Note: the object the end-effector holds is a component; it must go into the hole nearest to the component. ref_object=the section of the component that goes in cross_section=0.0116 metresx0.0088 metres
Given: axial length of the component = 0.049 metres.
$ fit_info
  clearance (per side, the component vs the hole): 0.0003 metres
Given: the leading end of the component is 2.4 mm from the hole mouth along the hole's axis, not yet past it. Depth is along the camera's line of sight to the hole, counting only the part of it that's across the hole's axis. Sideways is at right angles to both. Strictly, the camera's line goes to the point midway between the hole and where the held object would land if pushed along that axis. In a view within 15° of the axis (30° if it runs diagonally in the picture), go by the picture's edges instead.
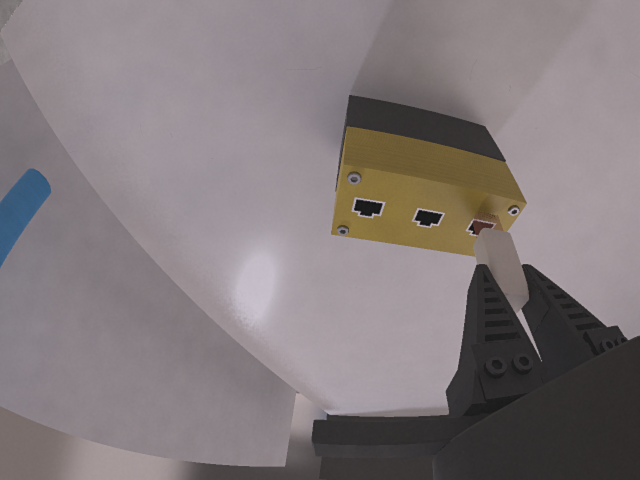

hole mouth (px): (481, 227)
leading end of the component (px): (485, 218)
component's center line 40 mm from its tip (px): (503, 284)
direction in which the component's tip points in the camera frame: [0.20, -0.69, 0.70]
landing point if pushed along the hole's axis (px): (483, 214)
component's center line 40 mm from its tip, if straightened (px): (506, 291)
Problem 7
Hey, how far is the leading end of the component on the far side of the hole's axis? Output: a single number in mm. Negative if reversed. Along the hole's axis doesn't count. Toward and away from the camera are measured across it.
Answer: -7.9
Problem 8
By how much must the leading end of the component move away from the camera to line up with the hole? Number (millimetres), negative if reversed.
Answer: 7.9
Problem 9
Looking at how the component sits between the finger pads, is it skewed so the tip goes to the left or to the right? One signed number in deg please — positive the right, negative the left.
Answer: 7
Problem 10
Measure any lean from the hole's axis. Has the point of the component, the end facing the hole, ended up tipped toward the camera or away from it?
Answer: Away from it
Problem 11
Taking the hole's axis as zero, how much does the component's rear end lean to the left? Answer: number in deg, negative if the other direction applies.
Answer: 1
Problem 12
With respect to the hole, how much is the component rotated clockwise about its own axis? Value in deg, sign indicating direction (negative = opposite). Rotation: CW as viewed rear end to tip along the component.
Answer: -4
